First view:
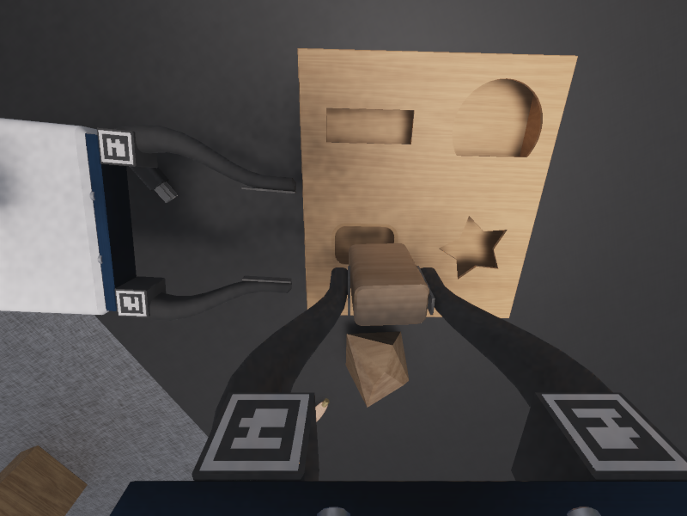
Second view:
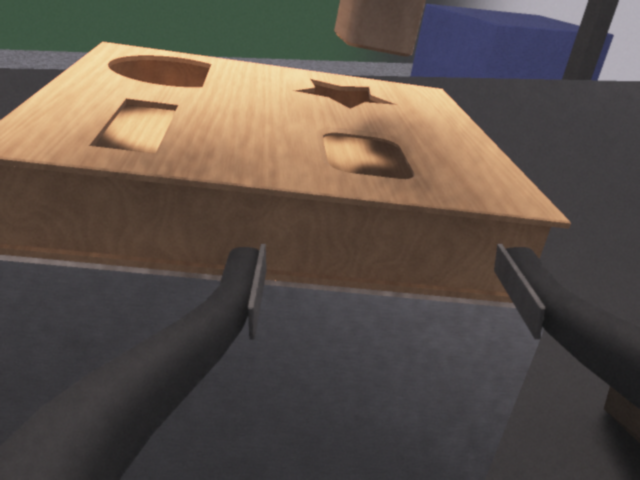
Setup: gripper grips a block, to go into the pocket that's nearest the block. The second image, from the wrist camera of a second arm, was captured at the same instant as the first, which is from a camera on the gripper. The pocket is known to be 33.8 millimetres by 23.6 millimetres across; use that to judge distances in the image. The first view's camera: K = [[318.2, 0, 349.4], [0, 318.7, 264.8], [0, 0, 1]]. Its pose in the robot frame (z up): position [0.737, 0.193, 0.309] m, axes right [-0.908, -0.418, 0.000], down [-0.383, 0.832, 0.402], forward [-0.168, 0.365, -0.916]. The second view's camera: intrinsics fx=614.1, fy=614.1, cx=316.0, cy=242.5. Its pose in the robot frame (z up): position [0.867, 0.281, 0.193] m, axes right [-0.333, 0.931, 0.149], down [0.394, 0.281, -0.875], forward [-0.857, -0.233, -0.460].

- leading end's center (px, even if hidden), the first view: [377, 260]
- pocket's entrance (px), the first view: [364, 246]
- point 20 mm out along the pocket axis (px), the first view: [366, 260]
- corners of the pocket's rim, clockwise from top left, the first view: [334, 226], [395, 227], [392, 266], [334, 265]
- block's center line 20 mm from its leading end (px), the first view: [383, 279]
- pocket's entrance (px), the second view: [367, 151]
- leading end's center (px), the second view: [370, 44]
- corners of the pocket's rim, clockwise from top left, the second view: [321, 127], [396, 137], [419, 178], [331, 168]
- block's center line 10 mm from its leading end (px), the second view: [379, 5]
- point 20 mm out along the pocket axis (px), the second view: [381, 80]
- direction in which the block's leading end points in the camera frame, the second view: [-0.19, 0.90, 0.40]
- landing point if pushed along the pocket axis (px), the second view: [352, 143]
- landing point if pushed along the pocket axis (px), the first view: [373, 240]
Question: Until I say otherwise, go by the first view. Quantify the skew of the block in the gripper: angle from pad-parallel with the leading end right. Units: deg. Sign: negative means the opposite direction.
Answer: -3
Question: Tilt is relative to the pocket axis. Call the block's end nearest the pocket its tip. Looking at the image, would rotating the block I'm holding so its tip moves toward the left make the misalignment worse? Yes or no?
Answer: Yes
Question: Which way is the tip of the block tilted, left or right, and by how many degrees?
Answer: Left, 3 degrees
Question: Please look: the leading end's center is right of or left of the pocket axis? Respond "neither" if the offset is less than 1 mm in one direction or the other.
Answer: right
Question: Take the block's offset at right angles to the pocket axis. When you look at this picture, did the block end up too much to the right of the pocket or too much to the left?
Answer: right
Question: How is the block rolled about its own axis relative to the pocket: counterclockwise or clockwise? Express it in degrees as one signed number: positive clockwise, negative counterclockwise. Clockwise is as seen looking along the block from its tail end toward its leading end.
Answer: -1
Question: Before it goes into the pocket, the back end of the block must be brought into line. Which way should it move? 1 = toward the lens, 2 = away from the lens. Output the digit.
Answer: 1
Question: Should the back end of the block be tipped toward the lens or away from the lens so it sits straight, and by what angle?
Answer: Toward the lens, 3°
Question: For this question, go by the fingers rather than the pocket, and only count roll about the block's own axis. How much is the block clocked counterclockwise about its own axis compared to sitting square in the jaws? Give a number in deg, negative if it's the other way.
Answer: 0
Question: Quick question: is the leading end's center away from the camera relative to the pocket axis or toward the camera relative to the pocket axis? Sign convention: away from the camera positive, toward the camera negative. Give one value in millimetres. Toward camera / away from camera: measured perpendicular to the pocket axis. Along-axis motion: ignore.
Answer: -2.7
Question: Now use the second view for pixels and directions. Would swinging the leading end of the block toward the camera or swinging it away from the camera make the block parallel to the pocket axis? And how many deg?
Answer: 4 degrees away
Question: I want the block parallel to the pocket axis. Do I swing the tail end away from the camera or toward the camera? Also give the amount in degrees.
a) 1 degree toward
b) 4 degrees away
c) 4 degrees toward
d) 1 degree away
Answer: c
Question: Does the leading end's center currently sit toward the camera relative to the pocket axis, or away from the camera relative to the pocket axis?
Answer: away
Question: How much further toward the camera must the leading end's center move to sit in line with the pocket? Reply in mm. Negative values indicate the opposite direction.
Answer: 4.1
